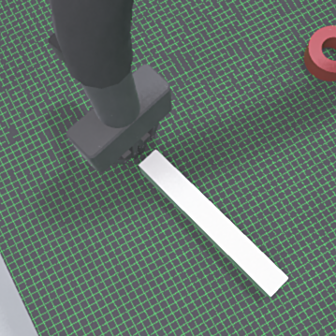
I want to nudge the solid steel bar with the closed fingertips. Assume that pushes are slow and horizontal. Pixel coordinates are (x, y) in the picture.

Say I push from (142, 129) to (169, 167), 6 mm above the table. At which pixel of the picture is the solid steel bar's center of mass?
(210, 222)

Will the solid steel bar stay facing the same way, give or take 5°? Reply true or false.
true
